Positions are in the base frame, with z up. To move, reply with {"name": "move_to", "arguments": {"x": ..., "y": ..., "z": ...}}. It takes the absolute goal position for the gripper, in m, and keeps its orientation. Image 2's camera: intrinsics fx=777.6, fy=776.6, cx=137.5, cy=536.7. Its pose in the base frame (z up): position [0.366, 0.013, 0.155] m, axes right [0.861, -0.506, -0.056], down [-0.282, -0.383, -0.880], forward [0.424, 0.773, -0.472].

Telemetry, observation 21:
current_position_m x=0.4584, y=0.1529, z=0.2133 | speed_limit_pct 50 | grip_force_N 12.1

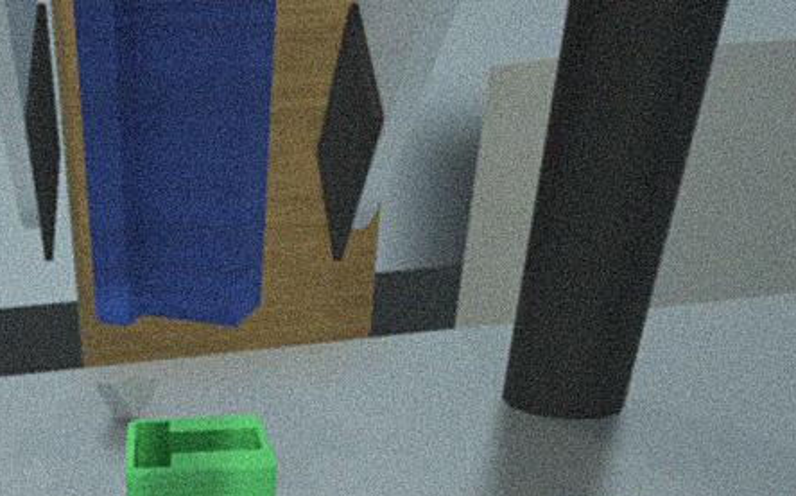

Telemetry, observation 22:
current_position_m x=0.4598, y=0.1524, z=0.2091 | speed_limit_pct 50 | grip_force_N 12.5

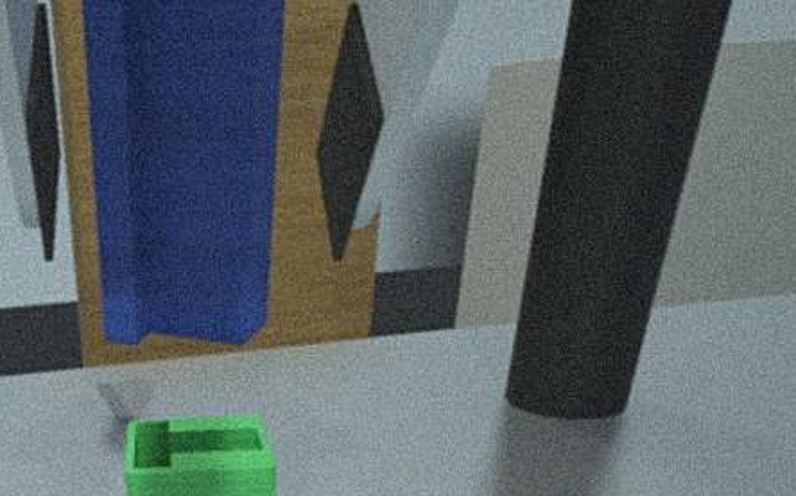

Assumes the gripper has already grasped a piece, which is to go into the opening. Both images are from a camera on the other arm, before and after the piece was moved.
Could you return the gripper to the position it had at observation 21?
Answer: {"name": "move_to", "arguments": {"x": 0.4584, "y": 0.1529, "z": 0.2133}}
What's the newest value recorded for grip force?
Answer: 12.5 N
